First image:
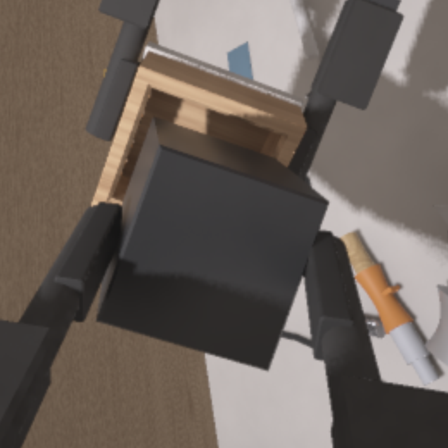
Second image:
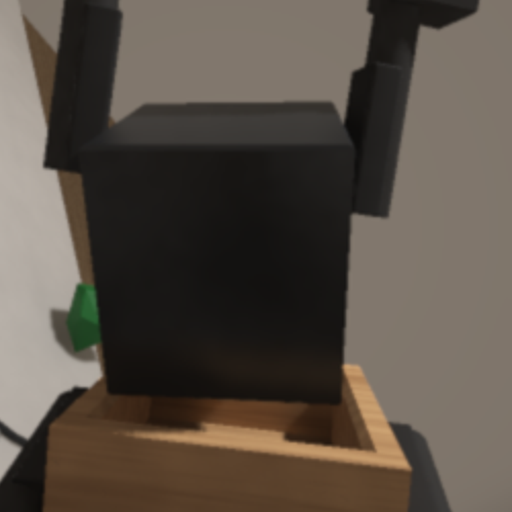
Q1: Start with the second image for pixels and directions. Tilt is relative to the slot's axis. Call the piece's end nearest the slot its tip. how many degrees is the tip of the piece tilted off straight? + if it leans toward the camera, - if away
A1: -19°
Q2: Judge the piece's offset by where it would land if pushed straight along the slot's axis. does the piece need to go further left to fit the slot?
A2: no
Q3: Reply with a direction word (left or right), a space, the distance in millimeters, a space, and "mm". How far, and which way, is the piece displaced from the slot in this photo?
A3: left 2.6 mm
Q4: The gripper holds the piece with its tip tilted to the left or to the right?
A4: The tip is tilted to the right.
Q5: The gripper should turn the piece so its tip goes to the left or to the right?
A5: So the tip goes to the left.
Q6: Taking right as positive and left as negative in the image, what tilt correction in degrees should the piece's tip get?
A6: -5°
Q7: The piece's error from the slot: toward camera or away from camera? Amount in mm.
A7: Away from camera, 5.9 mm.
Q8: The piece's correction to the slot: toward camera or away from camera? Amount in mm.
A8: Toward camera, 5.9 mm.
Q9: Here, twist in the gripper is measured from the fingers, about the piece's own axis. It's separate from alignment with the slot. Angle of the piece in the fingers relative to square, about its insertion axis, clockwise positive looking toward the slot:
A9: +15°
